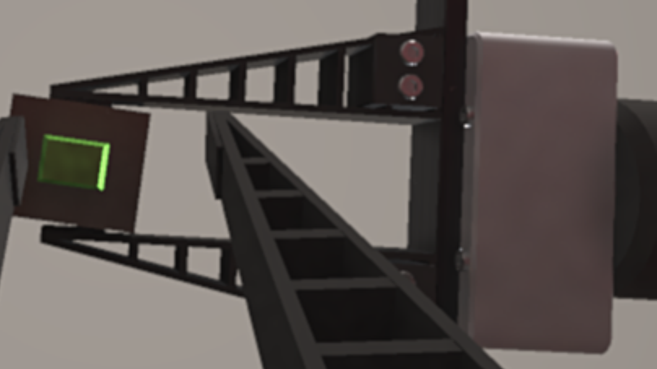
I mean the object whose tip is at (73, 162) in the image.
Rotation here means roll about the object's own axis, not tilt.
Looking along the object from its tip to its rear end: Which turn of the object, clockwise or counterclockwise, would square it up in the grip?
counterclockwise
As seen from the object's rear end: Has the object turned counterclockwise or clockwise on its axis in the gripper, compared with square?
counterclockwise
